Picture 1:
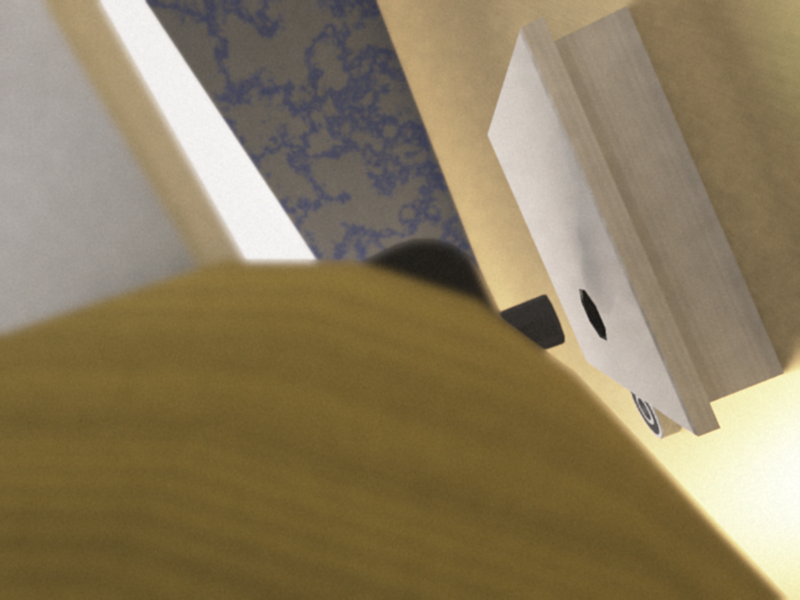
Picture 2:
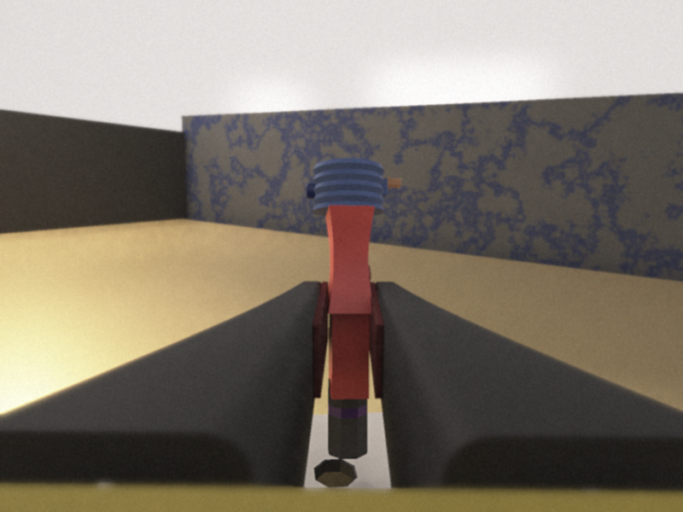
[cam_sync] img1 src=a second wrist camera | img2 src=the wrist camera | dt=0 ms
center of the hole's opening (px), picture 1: (592, 314)
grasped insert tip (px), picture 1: (555, 317)
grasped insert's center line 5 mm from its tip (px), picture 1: (533, 325)
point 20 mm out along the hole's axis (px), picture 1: (507, 350)
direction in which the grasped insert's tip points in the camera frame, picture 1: [0.86, -0.37, -0.35]
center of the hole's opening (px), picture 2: (335, 472)
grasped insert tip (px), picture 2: (347, 451)
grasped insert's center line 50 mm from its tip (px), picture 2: (348, 271)
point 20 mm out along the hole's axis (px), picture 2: (338, 408)
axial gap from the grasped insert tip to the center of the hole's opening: 7.8 mm
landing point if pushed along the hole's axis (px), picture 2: (346, 476)
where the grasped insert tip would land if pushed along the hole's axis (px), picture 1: (590, 303)
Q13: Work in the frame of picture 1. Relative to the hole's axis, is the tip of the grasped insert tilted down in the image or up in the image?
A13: down
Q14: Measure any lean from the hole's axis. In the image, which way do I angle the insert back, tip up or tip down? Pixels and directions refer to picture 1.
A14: Tip up
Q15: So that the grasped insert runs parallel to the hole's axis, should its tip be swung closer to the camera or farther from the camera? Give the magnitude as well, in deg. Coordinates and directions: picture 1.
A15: farther, 14 deg
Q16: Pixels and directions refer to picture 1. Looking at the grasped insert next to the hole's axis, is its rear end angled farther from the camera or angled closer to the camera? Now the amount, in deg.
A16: farther, 14 deg
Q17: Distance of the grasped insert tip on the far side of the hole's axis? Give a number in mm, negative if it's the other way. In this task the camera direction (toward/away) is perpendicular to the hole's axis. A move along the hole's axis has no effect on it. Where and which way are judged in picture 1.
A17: -2.4
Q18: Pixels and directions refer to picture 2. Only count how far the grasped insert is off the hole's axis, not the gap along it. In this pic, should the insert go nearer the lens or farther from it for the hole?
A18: Farther
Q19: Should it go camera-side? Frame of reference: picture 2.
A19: No.
